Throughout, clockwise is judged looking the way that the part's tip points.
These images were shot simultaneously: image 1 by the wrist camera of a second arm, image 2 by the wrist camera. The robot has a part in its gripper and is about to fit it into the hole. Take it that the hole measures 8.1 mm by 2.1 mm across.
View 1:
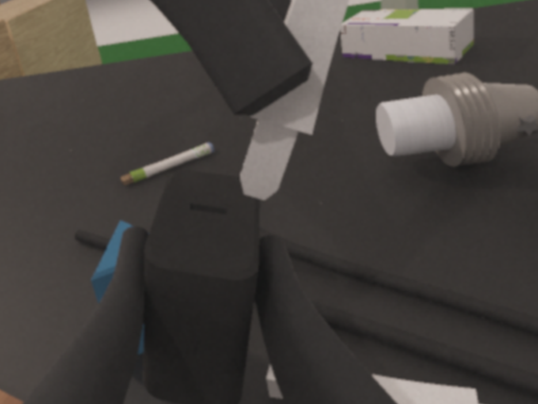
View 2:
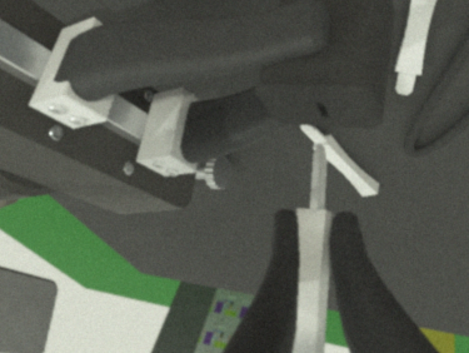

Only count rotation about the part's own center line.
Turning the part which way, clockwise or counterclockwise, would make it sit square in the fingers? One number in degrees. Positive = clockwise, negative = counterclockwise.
+20
